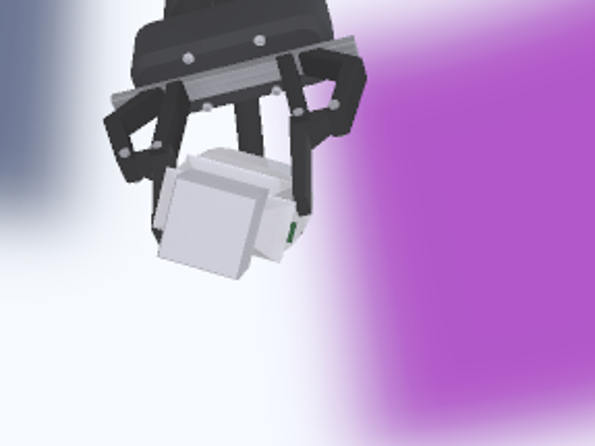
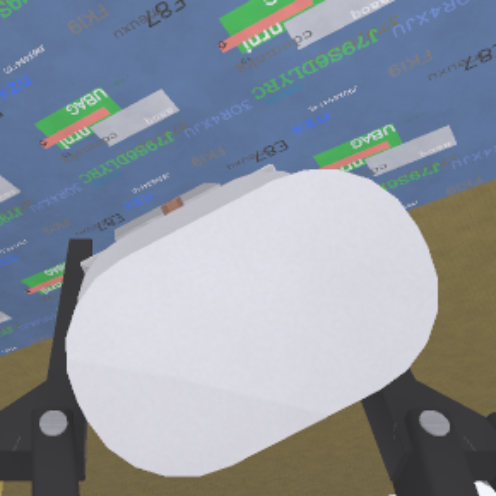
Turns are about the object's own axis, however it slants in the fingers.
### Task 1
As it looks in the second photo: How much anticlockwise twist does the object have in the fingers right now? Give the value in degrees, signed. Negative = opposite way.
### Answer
28
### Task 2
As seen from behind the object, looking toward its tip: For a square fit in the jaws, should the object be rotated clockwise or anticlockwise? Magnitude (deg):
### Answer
clockwise, 28°
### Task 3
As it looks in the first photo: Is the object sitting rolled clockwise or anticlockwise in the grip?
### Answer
clockwise
